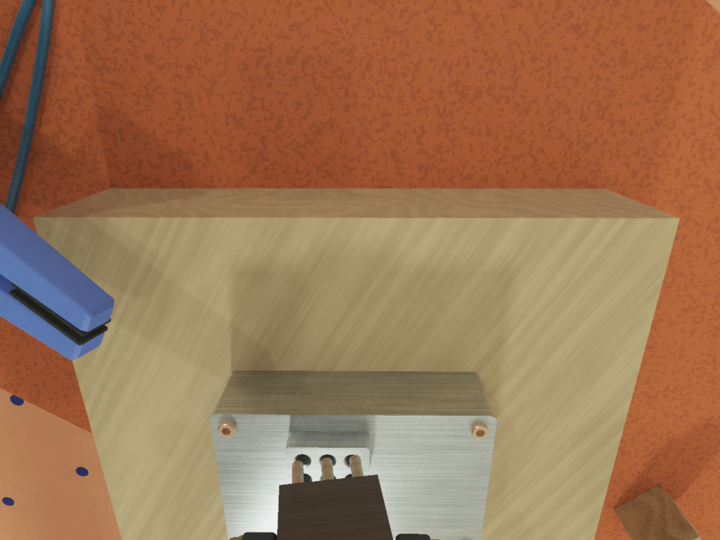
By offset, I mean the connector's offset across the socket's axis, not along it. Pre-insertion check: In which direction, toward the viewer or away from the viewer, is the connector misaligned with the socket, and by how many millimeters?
Toward the viewer, 13.8 mm
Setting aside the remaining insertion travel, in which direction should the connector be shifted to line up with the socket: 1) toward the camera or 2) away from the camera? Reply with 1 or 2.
2
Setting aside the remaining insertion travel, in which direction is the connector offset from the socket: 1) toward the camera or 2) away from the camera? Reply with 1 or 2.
1
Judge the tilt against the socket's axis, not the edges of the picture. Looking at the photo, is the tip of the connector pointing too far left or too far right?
It's pointing too far left.
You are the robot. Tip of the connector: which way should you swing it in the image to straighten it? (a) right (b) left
a
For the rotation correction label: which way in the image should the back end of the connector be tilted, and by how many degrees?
Left, 8°
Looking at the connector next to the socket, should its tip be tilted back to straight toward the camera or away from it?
Its tip should be tilted back toward the camera.
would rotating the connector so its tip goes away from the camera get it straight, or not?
no
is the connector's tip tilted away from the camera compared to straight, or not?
yes
